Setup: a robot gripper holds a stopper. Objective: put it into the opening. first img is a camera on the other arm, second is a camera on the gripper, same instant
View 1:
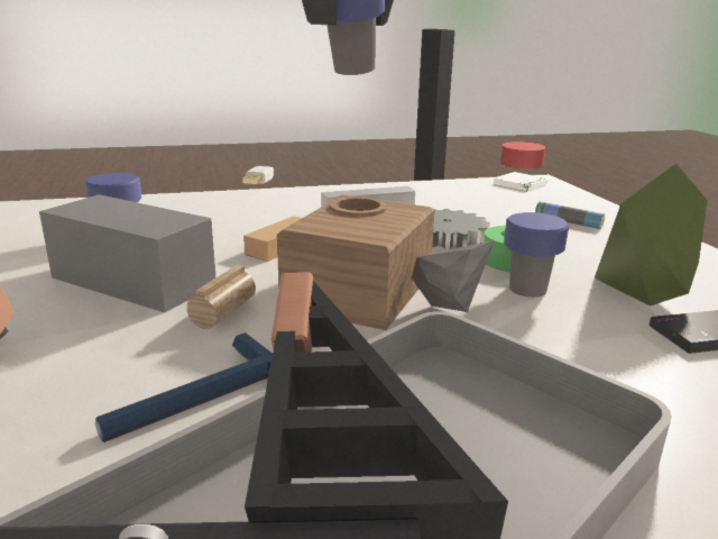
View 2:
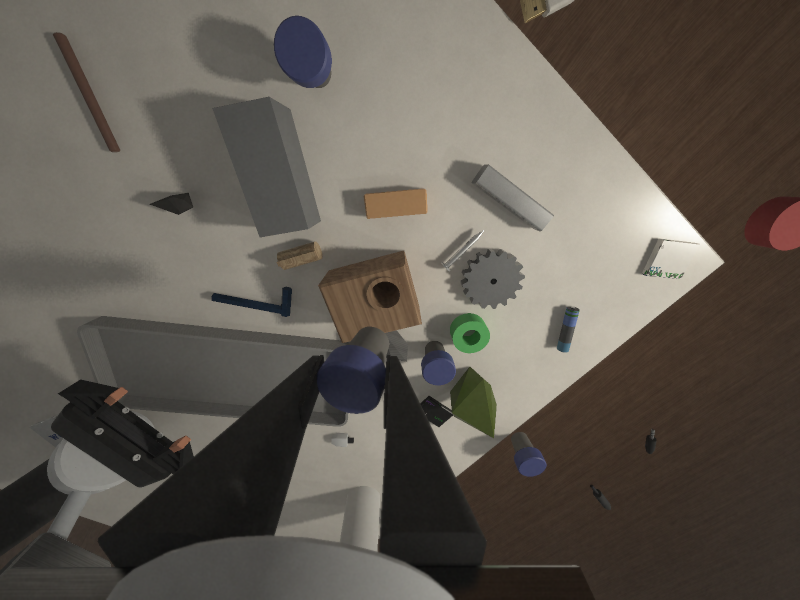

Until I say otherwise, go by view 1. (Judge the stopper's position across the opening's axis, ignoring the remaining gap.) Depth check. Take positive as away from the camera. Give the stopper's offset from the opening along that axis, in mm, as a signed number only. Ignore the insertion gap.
-3.0
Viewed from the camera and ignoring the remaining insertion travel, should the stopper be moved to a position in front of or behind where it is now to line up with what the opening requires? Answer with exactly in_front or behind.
behind
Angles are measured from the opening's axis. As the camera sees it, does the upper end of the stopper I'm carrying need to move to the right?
Yes
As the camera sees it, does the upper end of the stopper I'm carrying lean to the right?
No
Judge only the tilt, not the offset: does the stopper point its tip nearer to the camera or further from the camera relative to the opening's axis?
Further
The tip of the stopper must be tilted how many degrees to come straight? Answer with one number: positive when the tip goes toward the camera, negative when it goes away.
+12°
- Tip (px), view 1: (354, 68)
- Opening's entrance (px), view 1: (358, 204)
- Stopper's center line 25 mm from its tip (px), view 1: (350, 9)
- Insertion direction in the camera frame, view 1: [-0.02, 0.92, 0.38]
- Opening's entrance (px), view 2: (385, 295)
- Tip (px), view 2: (372, 341)
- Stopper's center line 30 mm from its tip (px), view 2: (352, 380)
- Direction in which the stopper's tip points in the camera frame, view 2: [0.22, -0.44, 0.87]
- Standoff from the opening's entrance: 63.5 mm
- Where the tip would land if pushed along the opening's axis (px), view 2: (379, 294)
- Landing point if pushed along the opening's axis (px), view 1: (352, 206)
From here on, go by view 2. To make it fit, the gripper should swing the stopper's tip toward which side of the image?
Left
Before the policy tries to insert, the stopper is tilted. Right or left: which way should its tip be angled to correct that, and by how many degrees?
Left, 12 degrees
